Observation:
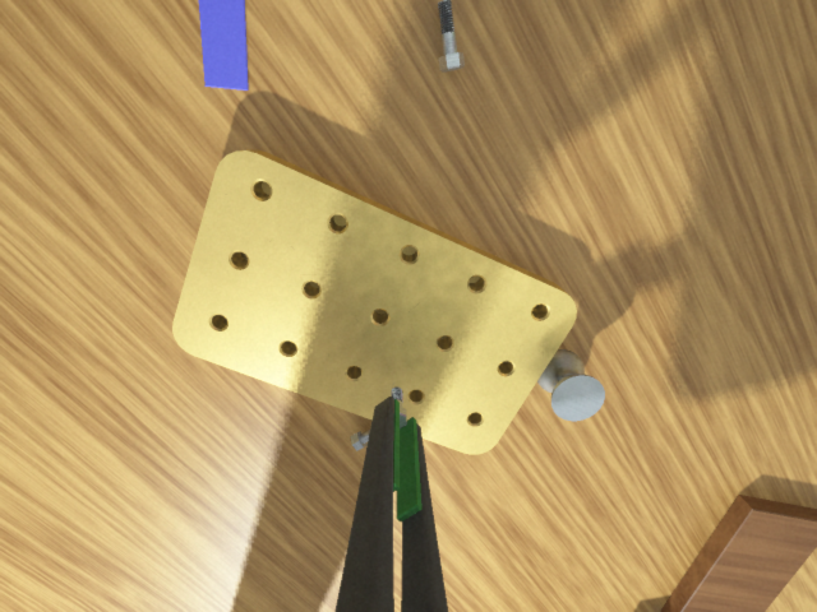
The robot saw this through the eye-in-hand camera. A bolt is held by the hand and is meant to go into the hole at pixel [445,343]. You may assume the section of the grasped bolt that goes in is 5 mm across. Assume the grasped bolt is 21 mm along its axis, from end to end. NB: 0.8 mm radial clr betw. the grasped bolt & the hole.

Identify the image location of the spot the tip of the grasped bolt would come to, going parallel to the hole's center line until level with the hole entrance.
(397, 380)

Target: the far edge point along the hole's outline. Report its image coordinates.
(445, 350)

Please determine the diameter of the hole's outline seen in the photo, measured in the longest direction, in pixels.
15

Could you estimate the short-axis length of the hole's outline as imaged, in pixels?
13

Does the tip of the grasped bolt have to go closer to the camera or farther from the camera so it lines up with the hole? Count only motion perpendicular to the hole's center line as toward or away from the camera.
Closer

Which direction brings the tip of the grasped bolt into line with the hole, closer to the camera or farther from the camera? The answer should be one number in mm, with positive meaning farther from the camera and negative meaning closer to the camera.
-16

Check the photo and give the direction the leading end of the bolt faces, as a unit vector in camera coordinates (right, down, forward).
[-0.02, -0.37, 0.93]

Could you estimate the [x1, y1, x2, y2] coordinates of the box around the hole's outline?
[437, 336, 452, 350]

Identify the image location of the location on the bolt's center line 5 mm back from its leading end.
(396, 398)

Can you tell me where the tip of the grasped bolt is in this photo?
(396, 391)

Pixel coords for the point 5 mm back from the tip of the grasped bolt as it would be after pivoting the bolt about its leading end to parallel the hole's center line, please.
(396, 398)
